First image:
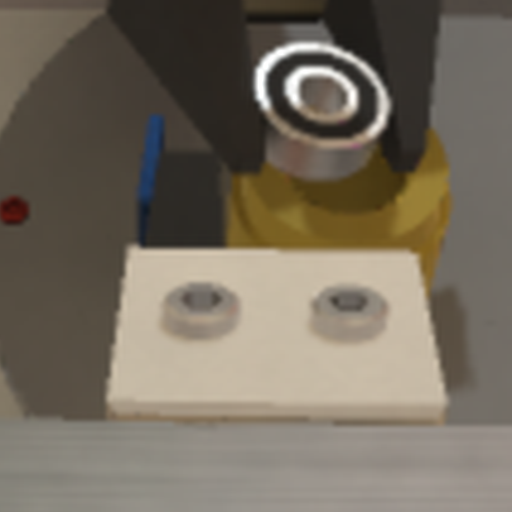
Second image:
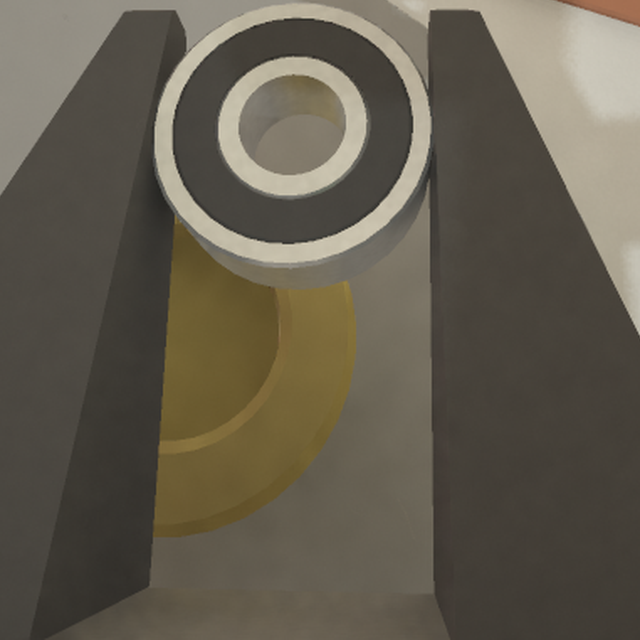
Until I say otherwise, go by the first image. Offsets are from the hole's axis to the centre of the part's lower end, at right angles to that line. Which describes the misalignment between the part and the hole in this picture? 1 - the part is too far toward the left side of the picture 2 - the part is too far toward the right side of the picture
1
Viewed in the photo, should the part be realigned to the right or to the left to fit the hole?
Right
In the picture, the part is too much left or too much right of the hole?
Too much left
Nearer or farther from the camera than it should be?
nearer
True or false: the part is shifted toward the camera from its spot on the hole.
True
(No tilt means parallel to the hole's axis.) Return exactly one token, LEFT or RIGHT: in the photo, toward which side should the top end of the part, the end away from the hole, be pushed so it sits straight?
LEFT
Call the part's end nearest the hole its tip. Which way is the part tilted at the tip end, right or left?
Left
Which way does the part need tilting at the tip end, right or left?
Right
